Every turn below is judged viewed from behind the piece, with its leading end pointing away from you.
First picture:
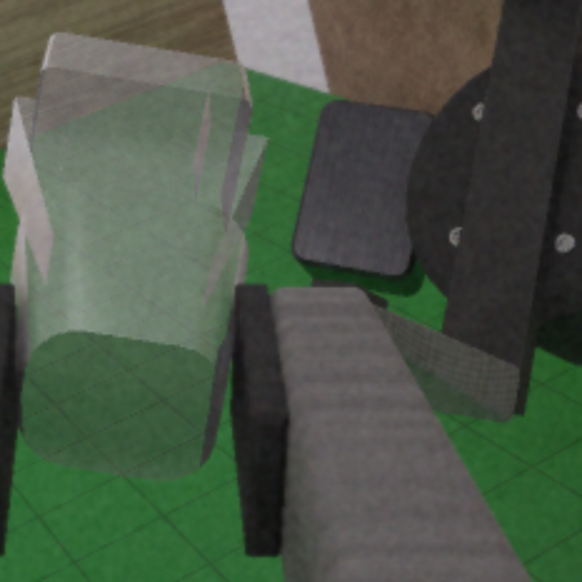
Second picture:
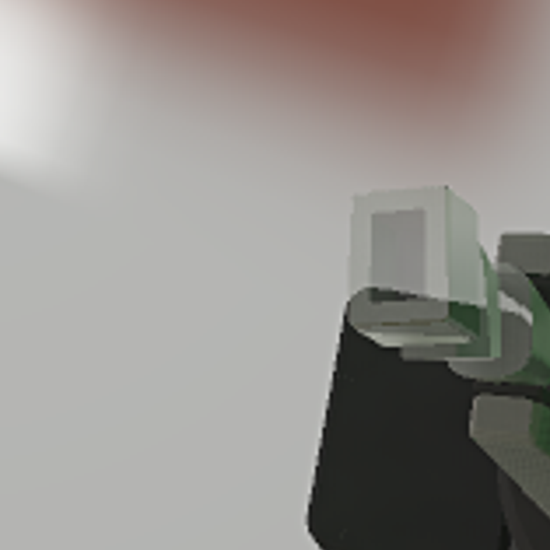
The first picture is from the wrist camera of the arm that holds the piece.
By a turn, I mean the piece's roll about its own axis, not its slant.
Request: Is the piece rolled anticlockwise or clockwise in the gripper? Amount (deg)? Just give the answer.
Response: clockwise, 9°

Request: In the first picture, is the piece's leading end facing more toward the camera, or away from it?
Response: away
